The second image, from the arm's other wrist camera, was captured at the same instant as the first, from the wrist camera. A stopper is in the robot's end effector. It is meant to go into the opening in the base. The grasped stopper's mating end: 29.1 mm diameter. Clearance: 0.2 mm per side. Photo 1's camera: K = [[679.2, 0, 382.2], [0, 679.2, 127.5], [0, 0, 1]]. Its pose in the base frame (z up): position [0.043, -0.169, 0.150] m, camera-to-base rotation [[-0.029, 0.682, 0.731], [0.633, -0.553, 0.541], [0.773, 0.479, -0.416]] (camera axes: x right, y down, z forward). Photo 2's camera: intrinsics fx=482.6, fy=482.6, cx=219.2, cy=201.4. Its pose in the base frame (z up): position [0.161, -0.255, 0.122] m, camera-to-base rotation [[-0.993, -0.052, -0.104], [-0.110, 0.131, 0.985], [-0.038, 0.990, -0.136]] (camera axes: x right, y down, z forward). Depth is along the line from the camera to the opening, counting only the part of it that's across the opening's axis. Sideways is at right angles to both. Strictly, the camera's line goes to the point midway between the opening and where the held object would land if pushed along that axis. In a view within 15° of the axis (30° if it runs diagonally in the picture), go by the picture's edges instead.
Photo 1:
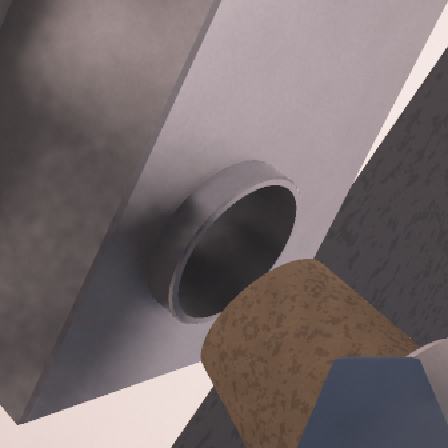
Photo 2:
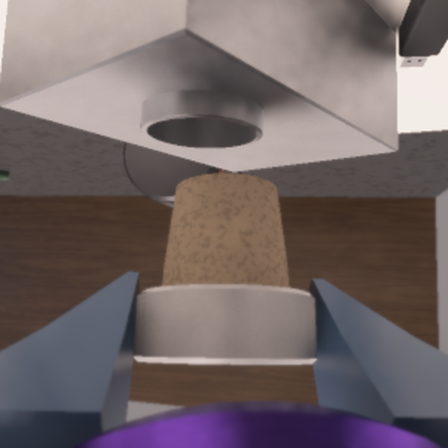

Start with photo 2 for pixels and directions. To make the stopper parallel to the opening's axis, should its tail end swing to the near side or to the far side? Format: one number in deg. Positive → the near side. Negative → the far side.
-9
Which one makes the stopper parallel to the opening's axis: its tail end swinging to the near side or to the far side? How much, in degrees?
Far side, 9°
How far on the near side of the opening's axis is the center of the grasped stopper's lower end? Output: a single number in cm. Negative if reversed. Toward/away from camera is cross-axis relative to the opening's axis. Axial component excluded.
0.75
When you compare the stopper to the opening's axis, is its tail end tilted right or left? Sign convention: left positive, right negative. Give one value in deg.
-1
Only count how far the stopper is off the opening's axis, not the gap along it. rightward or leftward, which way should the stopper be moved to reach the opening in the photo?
leftward
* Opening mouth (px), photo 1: [241, 252]
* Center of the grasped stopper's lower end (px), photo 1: [267, 316]
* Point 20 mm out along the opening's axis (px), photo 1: [319, 314]
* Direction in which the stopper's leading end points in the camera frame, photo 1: [-0.66, -0.56, 0.50]
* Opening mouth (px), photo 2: [201, 134]
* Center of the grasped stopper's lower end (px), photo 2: [226, 190]
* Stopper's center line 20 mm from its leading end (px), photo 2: [225, 271]
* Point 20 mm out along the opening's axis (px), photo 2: [198, 208]
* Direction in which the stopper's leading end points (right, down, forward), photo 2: [0.01, -0.96, 0.30]
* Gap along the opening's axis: 1.61 cm
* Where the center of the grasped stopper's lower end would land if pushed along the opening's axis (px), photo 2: [228, 127]
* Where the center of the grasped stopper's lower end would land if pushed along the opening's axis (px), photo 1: [203, 262]
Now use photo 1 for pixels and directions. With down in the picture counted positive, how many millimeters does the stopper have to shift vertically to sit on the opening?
-5.7 mm
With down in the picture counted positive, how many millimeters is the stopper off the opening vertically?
5.7 mm
